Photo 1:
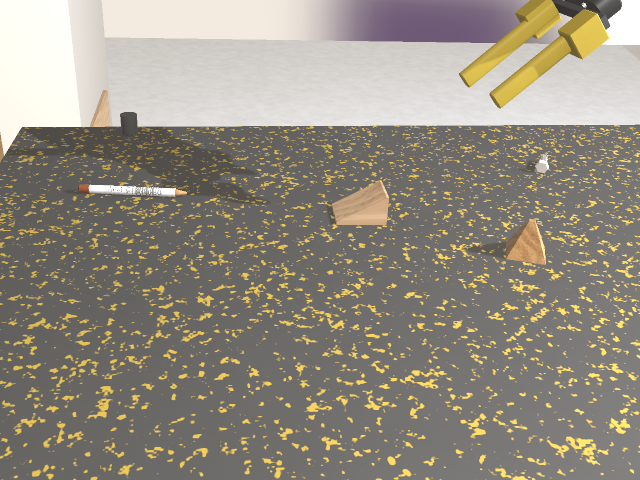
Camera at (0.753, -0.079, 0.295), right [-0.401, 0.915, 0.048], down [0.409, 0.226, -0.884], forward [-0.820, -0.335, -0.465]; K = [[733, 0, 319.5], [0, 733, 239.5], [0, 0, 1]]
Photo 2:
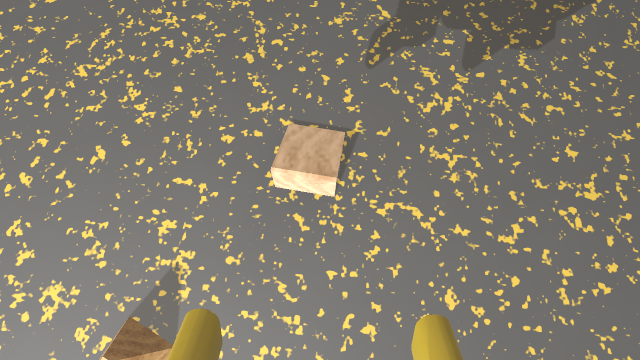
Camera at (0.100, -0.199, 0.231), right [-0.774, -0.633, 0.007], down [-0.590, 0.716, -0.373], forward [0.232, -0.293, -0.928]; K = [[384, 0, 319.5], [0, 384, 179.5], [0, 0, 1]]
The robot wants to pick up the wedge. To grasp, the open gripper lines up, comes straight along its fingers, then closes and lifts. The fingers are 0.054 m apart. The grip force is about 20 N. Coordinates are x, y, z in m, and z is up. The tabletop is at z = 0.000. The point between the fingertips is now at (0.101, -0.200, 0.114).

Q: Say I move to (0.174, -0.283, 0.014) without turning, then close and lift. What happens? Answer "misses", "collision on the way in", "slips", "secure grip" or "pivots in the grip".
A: secure grip

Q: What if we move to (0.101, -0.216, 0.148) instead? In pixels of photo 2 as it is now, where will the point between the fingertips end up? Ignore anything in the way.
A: (366, 265)

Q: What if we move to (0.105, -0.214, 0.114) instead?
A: (337, 281)
